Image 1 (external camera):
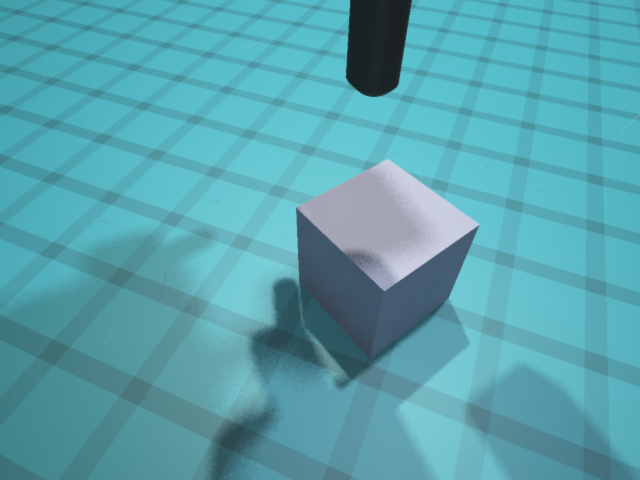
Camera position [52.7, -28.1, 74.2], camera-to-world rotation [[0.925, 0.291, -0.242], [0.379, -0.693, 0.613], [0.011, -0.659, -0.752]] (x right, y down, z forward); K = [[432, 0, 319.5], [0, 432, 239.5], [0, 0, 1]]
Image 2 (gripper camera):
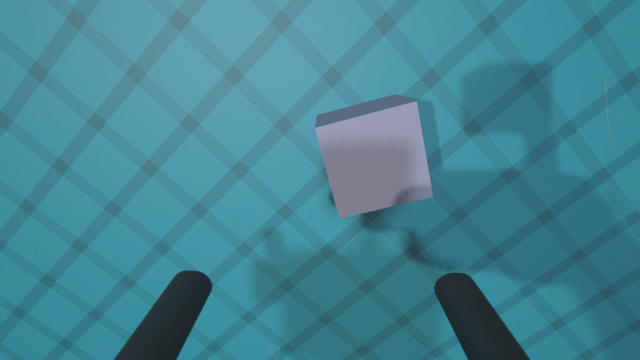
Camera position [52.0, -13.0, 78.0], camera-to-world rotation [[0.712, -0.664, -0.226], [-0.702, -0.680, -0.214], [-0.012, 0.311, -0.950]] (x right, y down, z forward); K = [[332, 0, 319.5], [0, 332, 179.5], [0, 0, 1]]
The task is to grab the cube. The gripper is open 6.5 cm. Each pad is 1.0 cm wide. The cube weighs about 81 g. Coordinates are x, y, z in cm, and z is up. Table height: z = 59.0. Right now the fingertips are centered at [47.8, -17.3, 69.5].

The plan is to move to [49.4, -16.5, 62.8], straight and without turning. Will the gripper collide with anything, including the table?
Yes

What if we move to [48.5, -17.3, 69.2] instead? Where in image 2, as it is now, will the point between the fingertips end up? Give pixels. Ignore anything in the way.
[338, 264]
